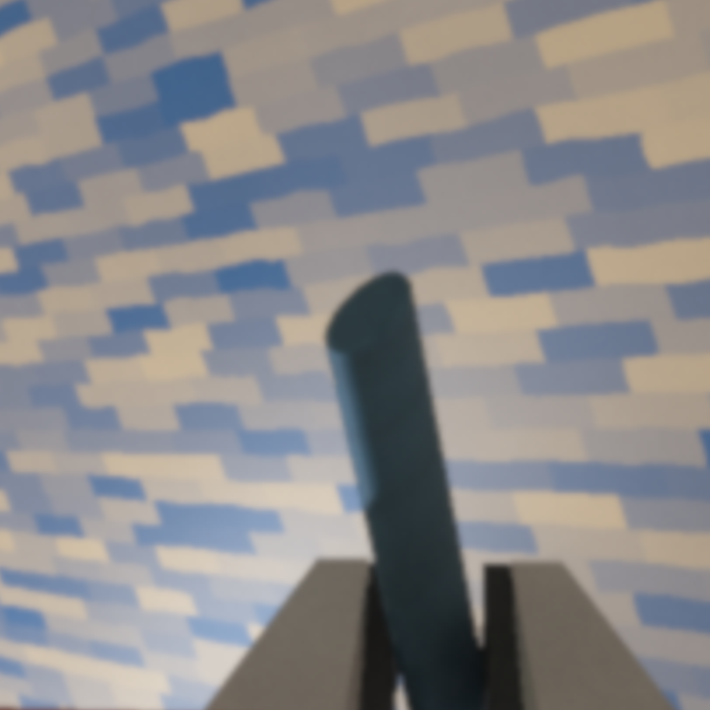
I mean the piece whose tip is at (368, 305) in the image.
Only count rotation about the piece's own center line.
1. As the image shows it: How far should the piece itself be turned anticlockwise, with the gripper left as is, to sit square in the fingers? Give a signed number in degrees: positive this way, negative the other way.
21
